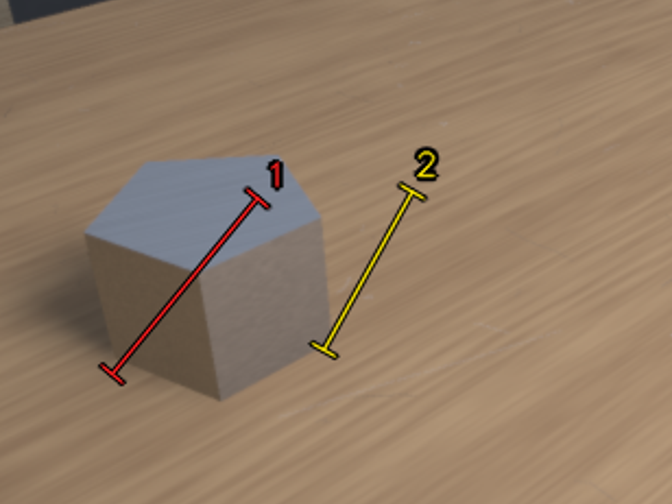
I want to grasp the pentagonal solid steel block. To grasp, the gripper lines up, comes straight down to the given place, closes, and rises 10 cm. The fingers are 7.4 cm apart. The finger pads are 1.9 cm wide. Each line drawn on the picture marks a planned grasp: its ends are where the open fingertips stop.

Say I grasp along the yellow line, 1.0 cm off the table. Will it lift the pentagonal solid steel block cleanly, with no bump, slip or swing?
No
